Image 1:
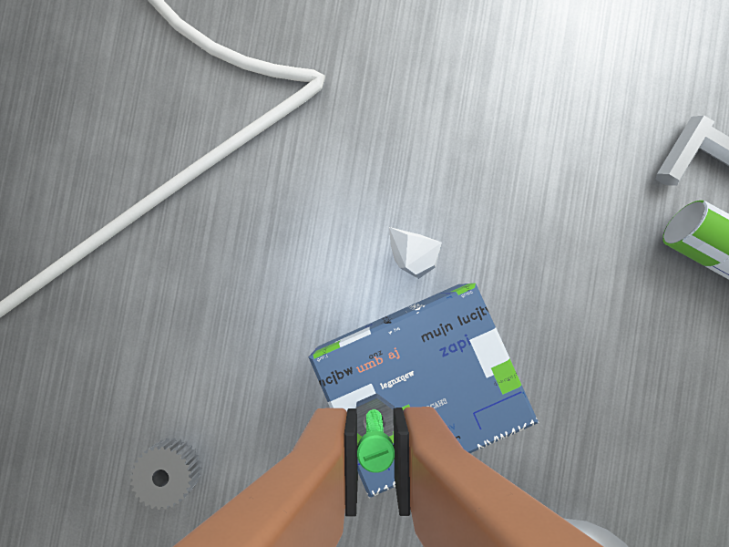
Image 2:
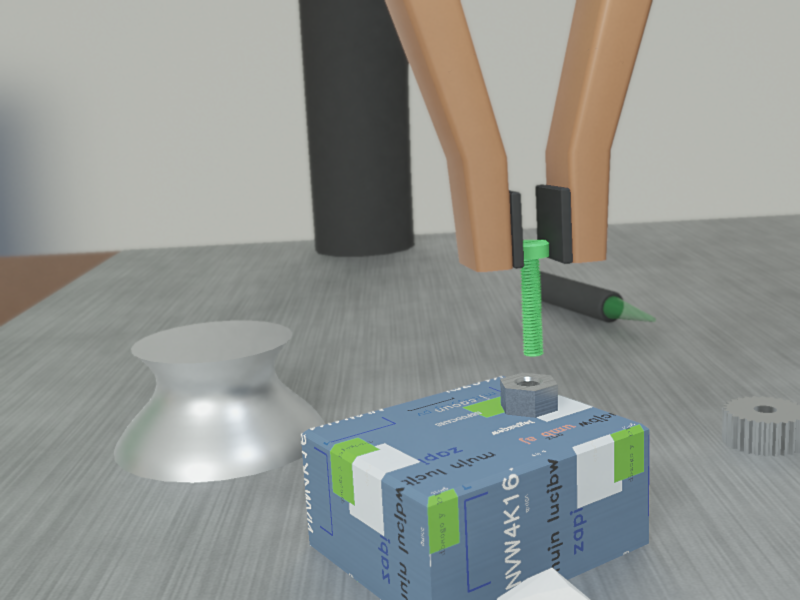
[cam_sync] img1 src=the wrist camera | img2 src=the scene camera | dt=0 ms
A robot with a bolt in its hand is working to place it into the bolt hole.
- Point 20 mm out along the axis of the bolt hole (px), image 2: [526, 305]
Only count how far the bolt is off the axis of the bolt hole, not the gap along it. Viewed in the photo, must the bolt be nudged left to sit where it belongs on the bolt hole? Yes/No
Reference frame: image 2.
Yes
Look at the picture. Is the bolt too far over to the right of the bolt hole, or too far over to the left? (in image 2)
right
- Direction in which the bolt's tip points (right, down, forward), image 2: [0.06, 0.98, 0.18]
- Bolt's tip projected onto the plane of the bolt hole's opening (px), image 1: [373, 409]
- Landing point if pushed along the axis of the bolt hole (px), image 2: [534, 385]
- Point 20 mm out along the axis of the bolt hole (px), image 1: [375, 442]
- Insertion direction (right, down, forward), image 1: [0.01, 0.04, 1.00]
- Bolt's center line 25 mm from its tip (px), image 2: [529, 254]
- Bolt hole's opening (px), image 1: [374, 421]
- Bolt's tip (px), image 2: [533, 354]
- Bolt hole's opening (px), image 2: [528, 381]
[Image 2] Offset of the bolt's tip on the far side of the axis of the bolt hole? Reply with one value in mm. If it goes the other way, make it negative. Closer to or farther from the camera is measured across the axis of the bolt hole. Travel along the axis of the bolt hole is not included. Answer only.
-3.5
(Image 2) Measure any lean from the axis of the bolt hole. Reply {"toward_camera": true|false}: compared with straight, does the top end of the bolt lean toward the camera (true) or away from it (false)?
{"toward_camera": false}
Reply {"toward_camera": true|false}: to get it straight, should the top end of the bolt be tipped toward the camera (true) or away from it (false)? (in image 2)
{"toward_camera": true}
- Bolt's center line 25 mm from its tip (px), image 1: [375, 449]
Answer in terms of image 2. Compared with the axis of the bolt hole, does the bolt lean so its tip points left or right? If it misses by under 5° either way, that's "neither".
neither
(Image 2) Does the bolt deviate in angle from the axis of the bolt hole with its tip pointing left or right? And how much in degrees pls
Right, 1°
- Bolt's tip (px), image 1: [374, 417]
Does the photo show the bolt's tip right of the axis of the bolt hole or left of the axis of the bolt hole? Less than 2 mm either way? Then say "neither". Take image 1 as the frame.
neither
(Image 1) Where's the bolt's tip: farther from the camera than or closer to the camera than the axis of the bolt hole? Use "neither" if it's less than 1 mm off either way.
Closer
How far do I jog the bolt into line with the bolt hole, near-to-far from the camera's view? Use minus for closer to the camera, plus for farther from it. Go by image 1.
+3.8 mm
